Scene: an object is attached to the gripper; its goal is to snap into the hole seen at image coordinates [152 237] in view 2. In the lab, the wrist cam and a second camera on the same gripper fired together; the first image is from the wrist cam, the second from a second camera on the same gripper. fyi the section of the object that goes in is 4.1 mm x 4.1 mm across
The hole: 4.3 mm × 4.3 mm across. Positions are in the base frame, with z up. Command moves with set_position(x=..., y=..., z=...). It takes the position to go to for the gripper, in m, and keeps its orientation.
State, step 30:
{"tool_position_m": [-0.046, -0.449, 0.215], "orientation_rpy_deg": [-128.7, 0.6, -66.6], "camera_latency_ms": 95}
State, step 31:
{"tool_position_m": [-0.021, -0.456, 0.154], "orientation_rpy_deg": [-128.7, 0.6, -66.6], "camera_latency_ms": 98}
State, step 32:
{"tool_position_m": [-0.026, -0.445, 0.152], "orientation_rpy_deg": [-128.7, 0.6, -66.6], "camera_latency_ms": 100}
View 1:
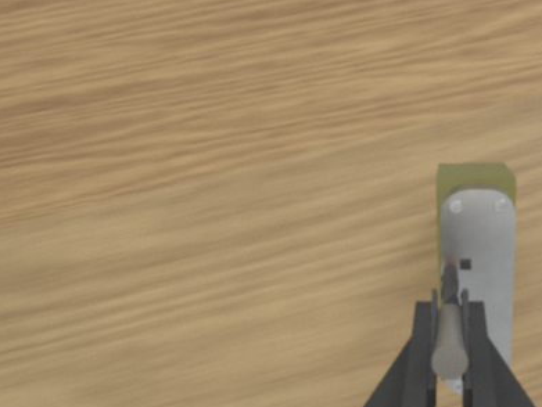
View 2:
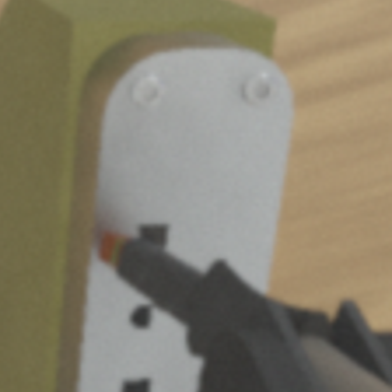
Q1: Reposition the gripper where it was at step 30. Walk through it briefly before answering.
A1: Now at [-0.026, -0.445, 0.152]
Move by [-0.020, -0.004, 0.063]
x: -0.026 - 0.020 = -0.046
y: -0.445 - 0.004 = -0.449
z: 0.152 + 0.063 = 0.215
So: set_position(x=-0.046, y=-0.449, z=0.215)
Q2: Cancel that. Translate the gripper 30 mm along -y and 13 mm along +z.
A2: set_position(x=-0.026, y=-0.475, z=0.165)
